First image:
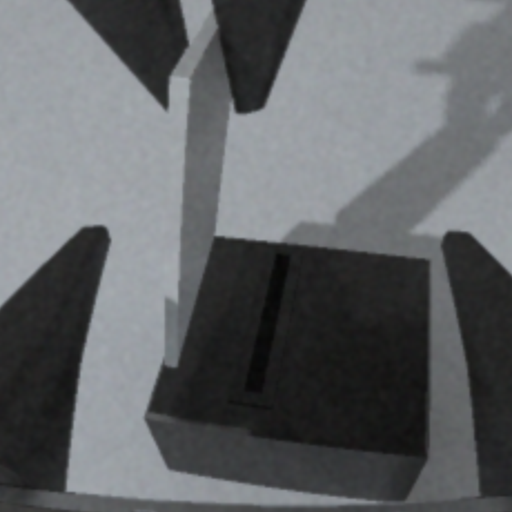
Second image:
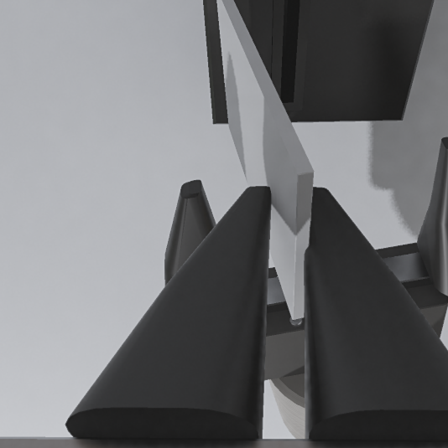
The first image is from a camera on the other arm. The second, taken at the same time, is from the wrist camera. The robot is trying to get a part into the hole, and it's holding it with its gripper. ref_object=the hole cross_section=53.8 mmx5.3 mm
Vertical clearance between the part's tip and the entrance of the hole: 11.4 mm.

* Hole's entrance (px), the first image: [269, 317]
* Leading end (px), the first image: [191, 293]
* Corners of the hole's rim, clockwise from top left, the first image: [275, 253], [291, 255], [261, 393], [243, 391]
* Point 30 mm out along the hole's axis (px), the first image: [266, 248]
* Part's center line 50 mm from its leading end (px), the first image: [202, 159]
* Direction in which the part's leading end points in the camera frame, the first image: [-0.16, 0.64, 0.75]
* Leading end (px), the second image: [227, 63]
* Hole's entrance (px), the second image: [290, 37]
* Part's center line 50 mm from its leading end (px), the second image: [263, 157]
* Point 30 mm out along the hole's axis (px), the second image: [300, 84]
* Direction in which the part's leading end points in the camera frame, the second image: [-0.28, -0.72, 0.64]
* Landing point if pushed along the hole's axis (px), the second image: [226, 46]
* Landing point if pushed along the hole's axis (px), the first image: [196, 316]

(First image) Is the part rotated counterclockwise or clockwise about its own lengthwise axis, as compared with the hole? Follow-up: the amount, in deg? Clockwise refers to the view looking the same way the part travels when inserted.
Counterclockwise, 2°

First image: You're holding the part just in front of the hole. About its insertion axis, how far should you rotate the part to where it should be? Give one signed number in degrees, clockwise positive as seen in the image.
+2°

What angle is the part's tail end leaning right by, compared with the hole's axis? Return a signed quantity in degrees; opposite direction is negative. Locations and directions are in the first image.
10

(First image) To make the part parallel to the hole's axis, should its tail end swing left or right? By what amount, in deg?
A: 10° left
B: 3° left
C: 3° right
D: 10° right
A

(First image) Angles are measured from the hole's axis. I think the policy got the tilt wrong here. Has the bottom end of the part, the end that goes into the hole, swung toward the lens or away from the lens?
away

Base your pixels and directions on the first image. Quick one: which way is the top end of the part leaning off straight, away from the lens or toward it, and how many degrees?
Toward the lens, 3°

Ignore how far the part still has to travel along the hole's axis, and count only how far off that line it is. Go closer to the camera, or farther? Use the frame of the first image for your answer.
Closer.

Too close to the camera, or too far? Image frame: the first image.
Too far.

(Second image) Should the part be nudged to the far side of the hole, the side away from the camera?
No

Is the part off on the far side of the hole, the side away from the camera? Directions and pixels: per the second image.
Yes
